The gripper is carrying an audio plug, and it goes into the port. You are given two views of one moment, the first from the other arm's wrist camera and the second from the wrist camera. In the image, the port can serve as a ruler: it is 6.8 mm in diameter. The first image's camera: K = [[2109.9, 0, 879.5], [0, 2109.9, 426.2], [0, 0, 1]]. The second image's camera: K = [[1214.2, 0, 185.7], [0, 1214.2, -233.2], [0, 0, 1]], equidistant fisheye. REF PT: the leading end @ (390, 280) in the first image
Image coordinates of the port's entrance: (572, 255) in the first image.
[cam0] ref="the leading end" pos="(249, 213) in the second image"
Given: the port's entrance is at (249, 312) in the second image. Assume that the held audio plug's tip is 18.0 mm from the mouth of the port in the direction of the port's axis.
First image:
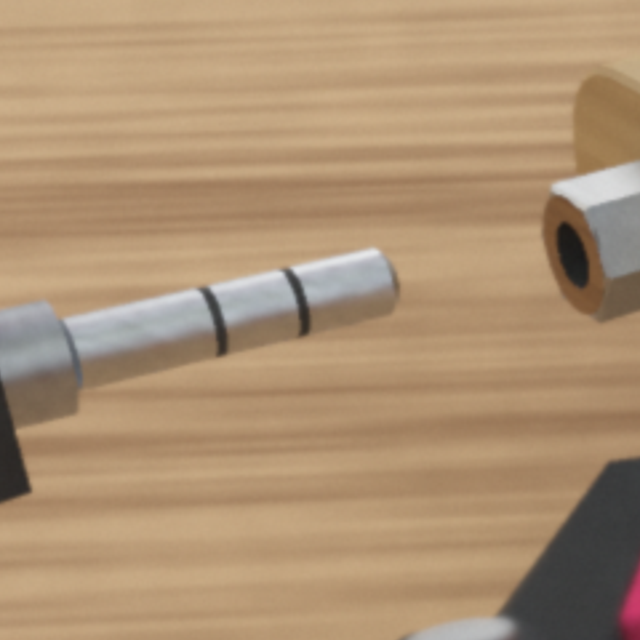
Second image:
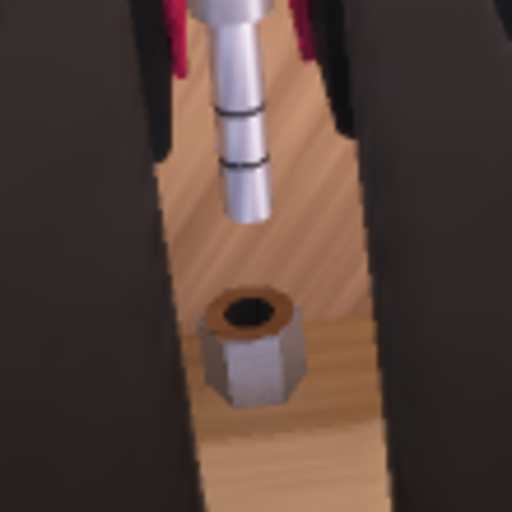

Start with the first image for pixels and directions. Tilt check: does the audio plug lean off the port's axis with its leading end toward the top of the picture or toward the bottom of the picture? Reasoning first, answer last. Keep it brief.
Leading end at (390, 280)
30 mm back along its center line: (59, 358)
If it were straight, that would be at (64, 373)
The difference has a component of 16.0 px toward the top of the picture
At about 11.87 px/mm, that's 16.0 / 11.87 = 1.3 mm
Its tail end leans asin(1.3 / 30) = 2° that way, so its leading end points toward the bottom of the picture
Answer: Down
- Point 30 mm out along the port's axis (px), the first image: (276, 341)
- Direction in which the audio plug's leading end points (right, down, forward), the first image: [0.82, -0.26, 0.51]
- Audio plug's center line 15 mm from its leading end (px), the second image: (240, 115)
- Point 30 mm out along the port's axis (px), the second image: (227, 126)
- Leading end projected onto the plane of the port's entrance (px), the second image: (261, 321)
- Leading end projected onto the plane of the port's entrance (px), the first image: (563, 230)
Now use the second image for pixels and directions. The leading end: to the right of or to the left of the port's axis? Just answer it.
Right
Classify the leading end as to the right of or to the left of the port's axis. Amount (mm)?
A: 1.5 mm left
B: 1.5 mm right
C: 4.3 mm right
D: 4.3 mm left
B
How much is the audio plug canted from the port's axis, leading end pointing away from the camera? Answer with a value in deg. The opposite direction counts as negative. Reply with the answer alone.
2
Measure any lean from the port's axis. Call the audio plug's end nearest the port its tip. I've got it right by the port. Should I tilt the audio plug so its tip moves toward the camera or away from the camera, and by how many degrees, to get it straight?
Tip toward the camera, 2°
